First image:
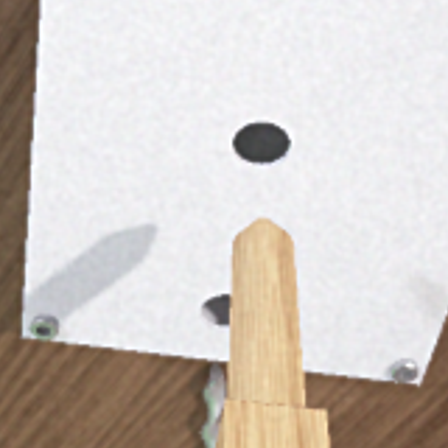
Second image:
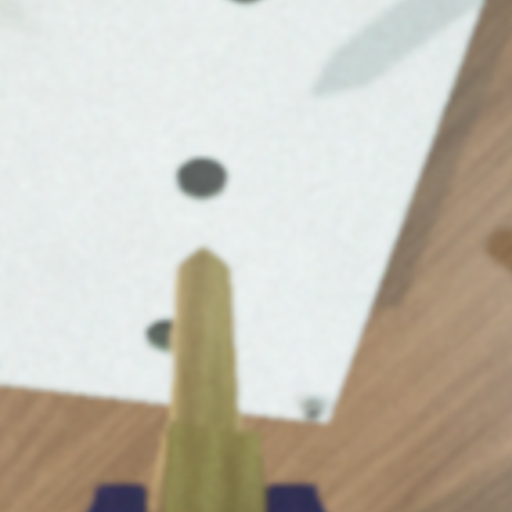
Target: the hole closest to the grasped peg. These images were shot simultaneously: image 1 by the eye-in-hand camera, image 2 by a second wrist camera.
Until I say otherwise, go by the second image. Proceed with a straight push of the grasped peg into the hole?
Yes. It's lined up and straight, so guide it straight in.
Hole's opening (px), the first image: [261, 146]
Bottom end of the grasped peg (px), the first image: [262, 222]
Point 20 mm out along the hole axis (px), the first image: [262, 209]
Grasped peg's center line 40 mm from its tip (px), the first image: [266, 414]
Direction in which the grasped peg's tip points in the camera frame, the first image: [0.00, -0.46, 0.89]
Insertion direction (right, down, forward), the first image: [0.00, -0.46, 0.89]
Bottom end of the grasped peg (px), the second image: [203, 250]
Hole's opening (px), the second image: [202, 178]
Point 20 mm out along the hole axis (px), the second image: [203, 240]
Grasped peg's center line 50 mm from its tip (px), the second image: [206, 499]
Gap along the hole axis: 23 mm
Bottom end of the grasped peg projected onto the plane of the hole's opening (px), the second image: [202, 178]
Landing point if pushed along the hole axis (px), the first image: [261, 146]
